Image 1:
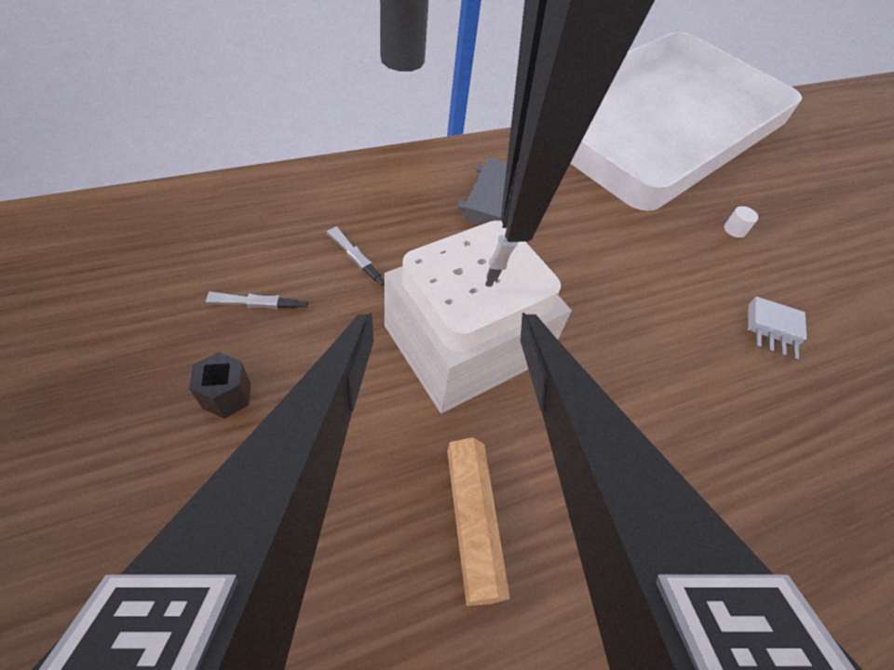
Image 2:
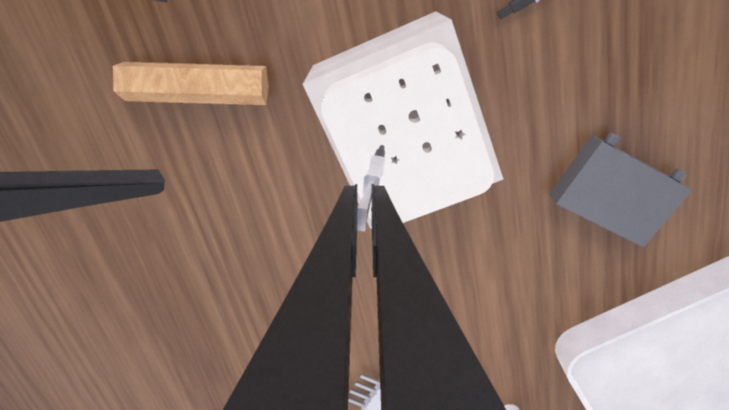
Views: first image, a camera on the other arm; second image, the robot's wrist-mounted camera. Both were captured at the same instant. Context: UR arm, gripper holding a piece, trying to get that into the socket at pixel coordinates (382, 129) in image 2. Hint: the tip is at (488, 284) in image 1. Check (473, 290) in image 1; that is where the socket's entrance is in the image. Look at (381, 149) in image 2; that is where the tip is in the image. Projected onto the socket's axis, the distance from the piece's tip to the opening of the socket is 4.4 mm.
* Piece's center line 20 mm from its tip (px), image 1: (498, 261)
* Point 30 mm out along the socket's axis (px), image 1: (482, 249)
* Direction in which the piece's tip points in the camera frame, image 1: [-0.16, 0.45, 0.88]
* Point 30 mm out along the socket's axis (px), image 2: (384, 152)
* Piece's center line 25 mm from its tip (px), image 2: (374, 173)
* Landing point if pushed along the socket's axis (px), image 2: (381, 145)
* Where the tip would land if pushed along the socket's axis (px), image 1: (487, 290)

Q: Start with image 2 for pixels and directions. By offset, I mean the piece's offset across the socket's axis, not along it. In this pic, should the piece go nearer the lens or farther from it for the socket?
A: Nearer

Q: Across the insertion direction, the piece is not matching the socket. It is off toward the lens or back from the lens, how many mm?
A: Back from the lens, 7 mm.

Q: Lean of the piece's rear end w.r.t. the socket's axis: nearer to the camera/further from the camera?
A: Further

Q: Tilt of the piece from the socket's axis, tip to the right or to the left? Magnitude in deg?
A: 8.2° right

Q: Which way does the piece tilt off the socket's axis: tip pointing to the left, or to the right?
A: Right

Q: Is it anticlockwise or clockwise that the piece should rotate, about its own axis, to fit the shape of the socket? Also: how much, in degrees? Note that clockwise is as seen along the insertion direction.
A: 29.0° anticlockwise

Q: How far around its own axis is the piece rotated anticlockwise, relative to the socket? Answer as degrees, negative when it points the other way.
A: -29.0

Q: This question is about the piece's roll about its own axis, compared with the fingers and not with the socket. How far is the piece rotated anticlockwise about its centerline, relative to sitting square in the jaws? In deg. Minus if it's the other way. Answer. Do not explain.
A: -5.9

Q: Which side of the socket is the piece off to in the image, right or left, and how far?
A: Left, 1 mm

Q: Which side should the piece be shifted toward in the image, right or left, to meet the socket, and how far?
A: Right, 1 mm

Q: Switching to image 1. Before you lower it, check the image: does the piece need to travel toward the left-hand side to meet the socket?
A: Yes

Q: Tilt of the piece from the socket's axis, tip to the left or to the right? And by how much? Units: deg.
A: 5.6° left

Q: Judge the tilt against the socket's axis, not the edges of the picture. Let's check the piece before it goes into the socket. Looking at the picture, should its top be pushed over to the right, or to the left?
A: Left

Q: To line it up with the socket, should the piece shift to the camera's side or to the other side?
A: the camera's side
